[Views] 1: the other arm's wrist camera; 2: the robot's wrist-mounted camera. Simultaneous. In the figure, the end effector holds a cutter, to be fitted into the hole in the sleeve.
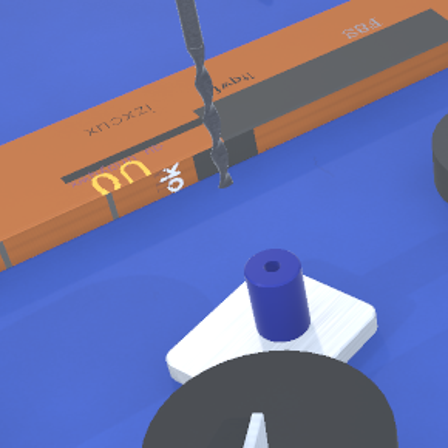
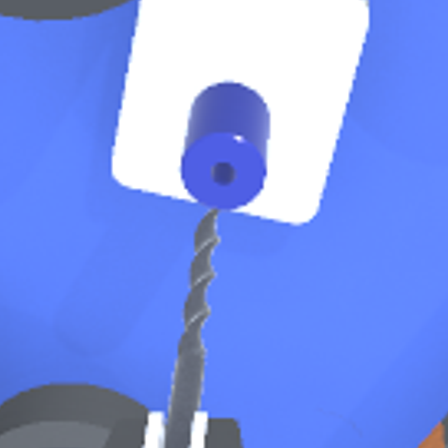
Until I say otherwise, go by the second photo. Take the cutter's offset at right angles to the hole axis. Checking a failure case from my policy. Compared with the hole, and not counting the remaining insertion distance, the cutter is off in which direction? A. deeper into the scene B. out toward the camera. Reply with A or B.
B

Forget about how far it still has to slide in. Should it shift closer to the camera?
No
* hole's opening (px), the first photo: [272, 266]
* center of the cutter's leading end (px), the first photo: [226, 185]
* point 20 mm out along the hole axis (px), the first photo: [257, 190]
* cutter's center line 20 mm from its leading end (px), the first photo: [205, 94]
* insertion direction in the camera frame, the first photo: [0.01, 0.65, 0.76]
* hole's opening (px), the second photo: [223, 173]
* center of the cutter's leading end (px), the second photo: [210, 217]
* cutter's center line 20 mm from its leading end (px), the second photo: [197, 310]
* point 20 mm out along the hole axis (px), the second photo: [213, 249]
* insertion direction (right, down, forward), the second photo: [0.00, -0.60, 0.80]
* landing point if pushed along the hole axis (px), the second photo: [224, 111]
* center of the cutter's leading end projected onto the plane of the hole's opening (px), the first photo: [250, 295]
